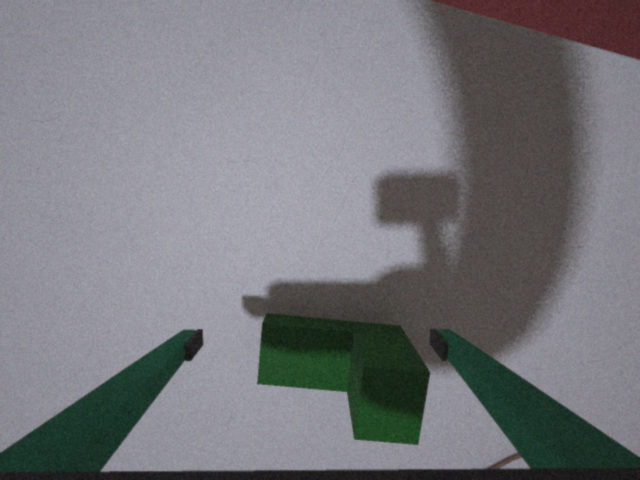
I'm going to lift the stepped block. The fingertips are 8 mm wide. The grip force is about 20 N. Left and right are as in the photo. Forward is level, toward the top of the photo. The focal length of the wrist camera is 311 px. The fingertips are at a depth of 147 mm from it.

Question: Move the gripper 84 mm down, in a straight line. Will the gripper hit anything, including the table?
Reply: Yes

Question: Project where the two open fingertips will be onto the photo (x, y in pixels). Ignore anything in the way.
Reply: (244, 285) and (389, 284)

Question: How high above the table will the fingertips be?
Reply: -27 mm
